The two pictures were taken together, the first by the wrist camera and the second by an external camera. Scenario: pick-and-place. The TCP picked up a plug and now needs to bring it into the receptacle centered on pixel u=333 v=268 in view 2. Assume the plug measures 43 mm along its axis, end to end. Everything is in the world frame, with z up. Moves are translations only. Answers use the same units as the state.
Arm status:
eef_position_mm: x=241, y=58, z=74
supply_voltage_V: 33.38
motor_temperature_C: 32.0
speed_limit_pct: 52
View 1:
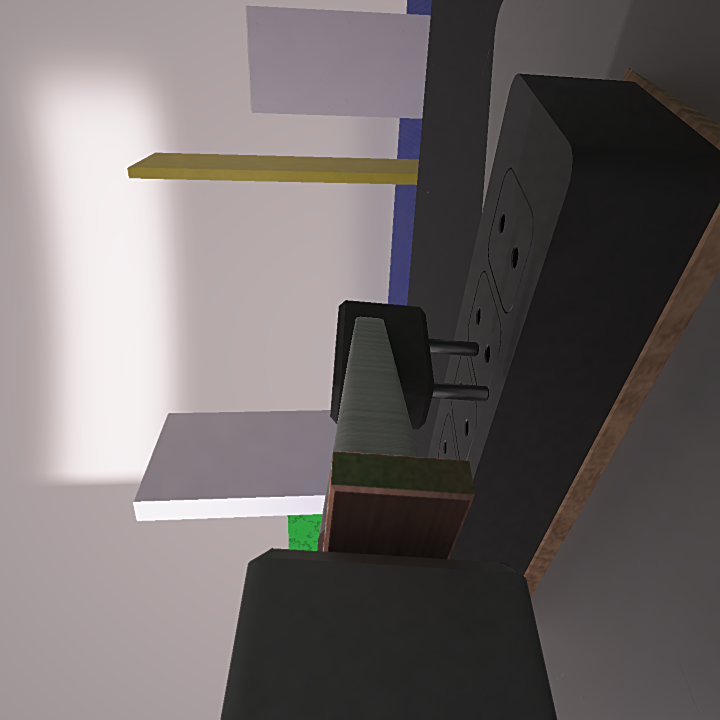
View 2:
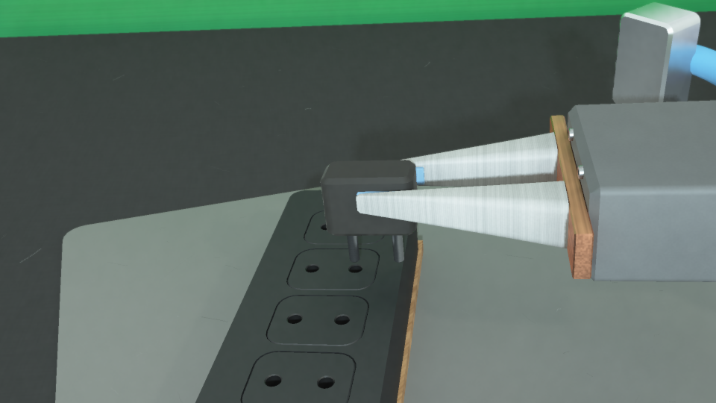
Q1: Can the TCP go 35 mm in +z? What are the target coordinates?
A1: x=241, y=58, z=109
